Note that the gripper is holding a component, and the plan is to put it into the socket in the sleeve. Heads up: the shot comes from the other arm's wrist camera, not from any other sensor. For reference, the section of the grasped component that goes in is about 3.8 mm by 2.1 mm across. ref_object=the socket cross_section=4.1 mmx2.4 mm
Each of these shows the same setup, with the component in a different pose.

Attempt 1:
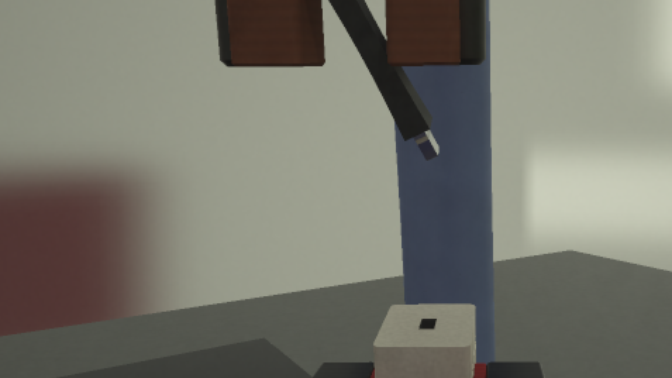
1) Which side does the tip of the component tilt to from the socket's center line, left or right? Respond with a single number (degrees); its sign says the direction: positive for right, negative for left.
26
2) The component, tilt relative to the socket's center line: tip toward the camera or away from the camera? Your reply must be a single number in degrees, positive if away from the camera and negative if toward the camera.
10
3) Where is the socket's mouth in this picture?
(427, 323)
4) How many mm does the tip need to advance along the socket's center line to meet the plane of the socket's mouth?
28.6 mm

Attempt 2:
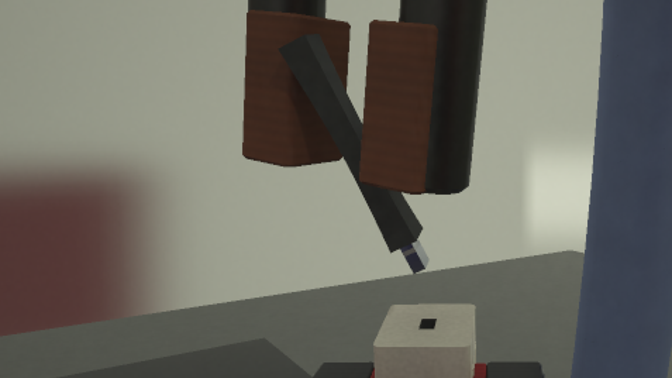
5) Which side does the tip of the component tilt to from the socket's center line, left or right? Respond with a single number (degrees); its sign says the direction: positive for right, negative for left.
26
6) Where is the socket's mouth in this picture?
(427, 323)
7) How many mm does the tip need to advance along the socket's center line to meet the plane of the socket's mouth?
11.8 mm

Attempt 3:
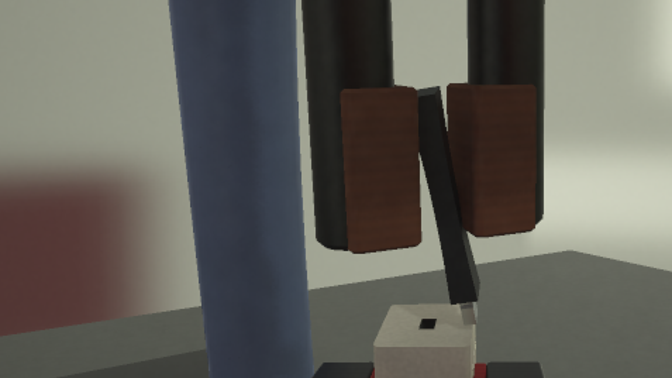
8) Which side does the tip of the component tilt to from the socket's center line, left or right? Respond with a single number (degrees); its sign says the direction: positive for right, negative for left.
10
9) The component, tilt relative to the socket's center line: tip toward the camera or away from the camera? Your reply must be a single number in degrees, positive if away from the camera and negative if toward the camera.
7
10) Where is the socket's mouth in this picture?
(427, 323)
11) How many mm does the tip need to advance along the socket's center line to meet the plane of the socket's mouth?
1.5 mm

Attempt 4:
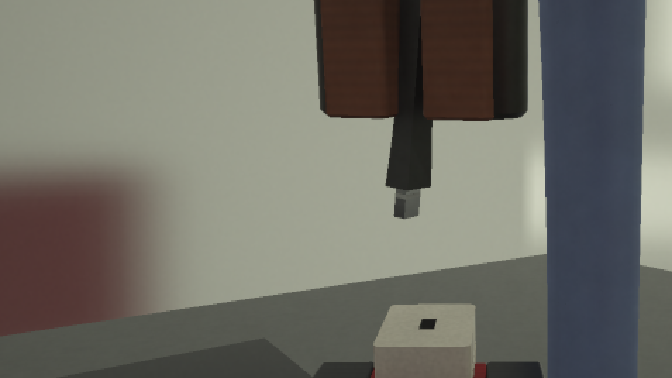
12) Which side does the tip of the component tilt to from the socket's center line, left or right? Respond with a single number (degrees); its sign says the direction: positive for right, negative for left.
-6
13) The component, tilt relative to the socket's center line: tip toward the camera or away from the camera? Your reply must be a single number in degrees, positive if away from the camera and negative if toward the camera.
-1
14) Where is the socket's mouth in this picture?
(427, 323)
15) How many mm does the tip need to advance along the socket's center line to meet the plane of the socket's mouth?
19.1 mm

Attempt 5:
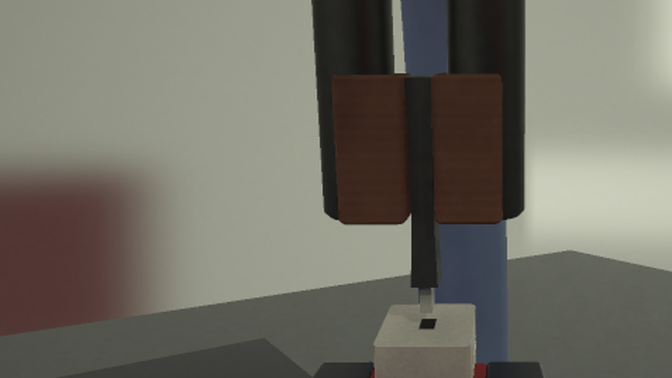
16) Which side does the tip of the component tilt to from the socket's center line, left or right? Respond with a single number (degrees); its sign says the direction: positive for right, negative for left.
0
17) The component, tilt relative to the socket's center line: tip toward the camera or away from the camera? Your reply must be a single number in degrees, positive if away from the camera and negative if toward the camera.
0
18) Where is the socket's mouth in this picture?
(427, 323)
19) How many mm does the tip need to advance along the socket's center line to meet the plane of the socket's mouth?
2.7 mm

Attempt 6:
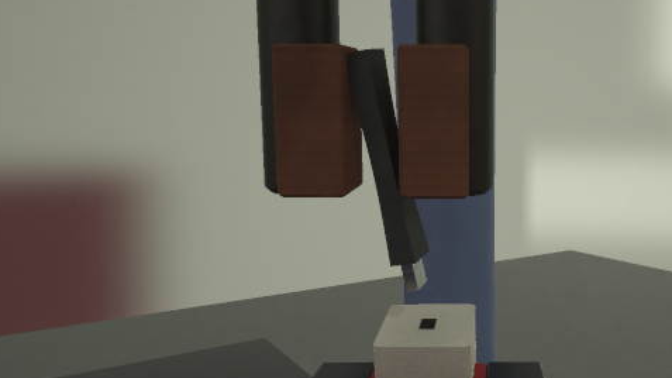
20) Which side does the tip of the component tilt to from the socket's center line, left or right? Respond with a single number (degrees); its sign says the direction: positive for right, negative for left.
11
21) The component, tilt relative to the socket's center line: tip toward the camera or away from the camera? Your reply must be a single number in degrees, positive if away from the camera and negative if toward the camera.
-2
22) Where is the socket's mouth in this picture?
(427, 323)
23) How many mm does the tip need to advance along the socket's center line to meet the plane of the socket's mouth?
7.2 mm

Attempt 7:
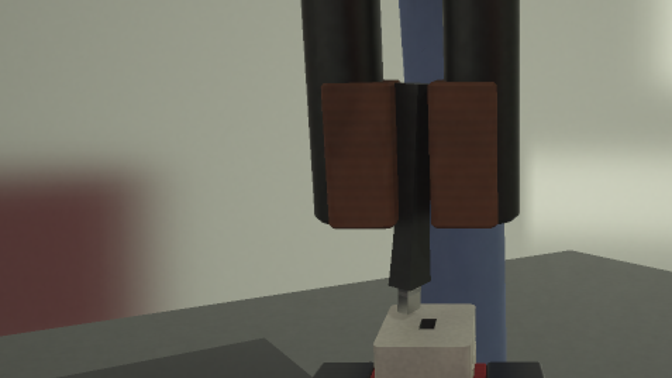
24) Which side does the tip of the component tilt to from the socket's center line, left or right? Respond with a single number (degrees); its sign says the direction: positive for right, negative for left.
-4
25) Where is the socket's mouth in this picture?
(427, 323)
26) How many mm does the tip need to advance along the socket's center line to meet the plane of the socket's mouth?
1.6 mm

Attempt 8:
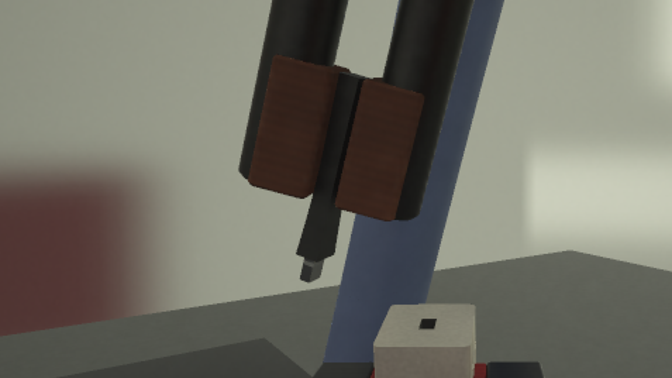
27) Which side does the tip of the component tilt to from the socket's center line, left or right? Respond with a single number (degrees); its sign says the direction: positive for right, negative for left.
-15
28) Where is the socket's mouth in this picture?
(427, 323)
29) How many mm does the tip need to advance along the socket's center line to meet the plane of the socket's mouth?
4.0 mm
